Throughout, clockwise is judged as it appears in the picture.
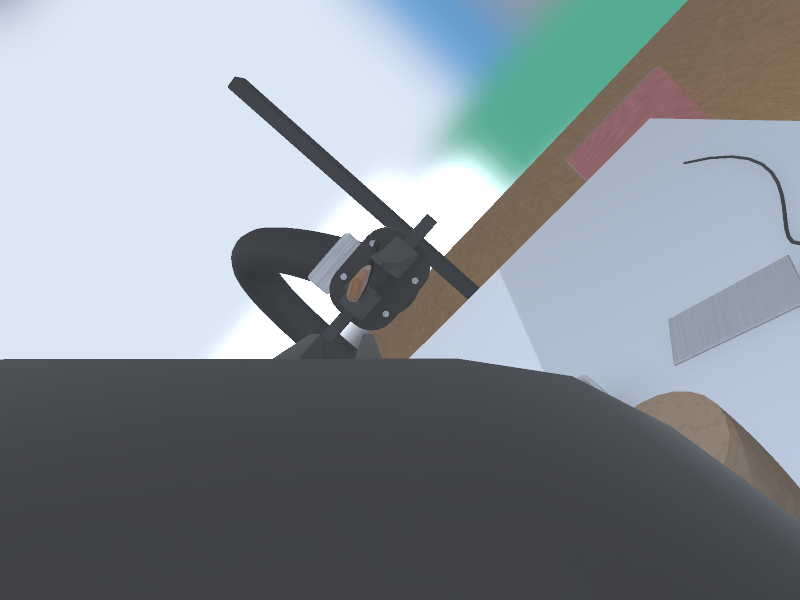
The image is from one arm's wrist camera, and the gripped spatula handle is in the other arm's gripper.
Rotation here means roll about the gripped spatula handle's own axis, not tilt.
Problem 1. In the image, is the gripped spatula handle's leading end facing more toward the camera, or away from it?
Toward
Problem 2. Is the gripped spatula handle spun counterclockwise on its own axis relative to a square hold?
Yes
